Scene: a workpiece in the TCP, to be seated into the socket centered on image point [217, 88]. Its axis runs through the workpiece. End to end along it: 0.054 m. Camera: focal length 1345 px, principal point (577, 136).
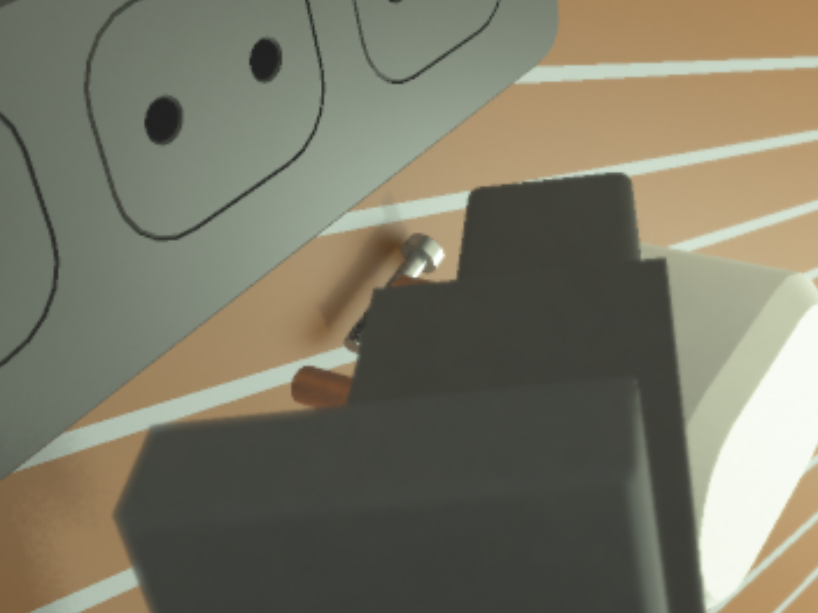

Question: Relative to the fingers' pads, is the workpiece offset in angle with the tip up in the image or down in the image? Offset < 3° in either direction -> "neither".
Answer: neither

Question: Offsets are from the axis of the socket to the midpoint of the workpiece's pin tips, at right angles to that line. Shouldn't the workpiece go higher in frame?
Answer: Yes

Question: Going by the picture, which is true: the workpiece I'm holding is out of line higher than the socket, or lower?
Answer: lower

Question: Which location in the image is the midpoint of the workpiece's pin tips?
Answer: (351, 335)

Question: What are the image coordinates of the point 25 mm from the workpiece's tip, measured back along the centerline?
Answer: (531, 381)

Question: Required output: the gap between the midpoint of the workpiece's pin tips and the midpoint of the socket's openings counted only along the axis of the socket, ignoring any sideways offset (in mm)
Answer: 27.5

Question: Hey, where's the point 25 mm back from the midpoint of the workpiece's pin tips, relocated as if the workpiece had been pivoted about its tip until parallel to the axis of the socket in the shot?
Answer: (531, 381)

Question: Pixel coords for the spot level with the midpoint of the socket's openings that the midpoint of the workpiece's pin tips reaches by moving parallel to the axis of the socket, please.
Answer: (183, 292)

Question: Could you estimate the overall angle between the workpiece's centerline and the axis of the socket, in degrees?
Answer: 0
